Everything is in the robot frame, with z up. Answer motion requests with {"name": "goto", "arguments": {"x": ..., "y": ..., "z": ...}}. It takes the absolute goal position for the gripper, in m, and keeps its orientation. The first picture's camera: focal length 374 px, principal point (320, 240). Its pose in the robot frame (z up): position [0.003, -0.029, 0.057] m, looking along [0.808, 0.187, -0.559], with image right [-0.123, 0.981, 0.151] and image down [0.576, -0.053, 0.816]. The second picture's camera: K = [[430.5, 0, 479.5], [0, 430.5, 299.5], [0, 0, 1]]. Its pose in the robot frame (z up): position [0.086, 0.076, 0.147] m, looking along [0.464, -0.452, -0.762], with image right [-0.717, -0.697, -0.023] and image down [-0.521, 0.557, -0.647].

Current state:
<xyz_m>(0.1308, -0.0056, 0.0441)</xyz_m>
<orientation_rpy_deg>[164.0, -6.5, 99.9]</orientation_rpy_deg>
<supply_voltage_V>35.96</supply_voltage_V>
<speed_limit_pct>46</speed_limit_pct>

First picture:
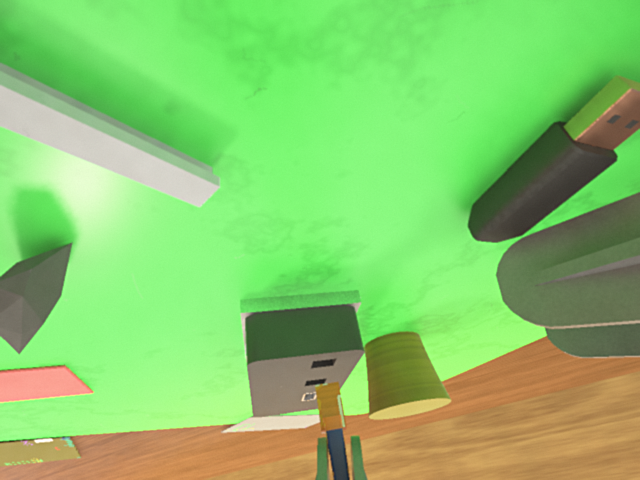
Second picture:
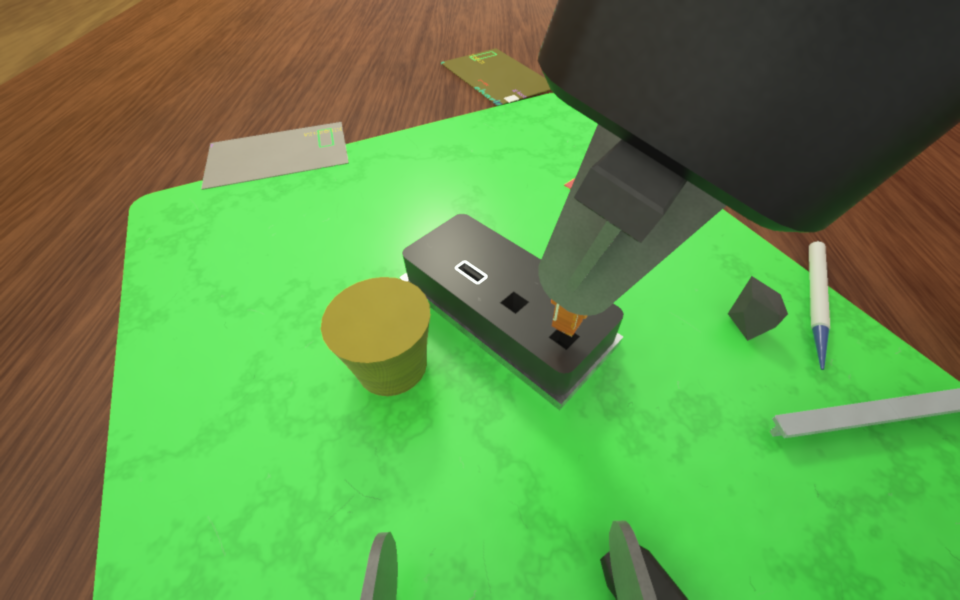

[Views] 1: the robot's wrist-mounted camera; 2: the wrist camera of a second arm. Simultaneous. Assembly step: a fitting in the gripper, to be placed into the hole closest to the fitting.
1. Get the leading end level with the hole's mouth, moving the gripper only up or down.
{"name": "goto", "arguments": {"x": 0.1308, "y": -0.0056, "z": 0.0367}}
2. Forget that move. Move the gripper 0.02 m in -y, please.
{"name": "goto", "arguments": {"x": 0.1308, "y": -0.0256, "z": 0.0441}}
